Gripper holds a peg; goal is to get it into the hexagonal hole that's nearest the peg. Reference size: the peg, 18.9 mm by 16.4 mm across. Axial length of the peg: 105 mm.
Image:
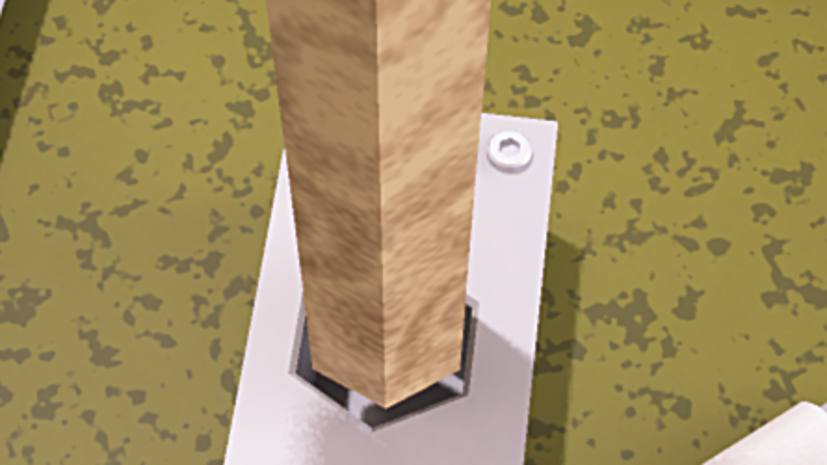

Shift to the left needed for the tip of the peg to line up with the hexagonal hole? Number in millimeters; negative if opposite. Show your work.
Tip at [386, 334], hexagonal hole at [384, 337]
Gap along the axis ≈ 1.2 mm
Pushed straight in, it lands at [386, 339]
Its miss has a component of 1.8 px to the right
Scale that way ≈ 8.78 px/mm
Offset = 1.8 / 8.78 = 0.2 mm
Answer: 0.2

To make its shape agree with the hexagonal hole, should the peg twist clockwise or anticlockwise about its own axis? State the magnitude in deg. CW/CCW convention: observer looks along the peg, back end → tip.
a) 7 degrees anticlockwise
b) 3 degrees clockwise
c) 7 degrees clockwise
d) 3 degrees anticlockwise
c

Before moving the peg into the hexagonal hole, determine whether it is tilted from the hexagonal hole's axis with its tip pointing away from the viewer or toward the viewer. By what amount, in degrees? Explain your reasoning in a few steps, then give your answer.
If it were straight, the peg would be seen about 26° from end-on
It's seen about 26° from end-on
Its back end leans 26 - 26 = 0°
Answer: 0 degrees
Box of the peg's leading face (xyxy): [322, 274, 449, 397]
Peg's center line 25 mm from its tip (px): [384, 225]
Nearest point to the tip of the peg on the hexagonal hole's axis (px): [384, 332]
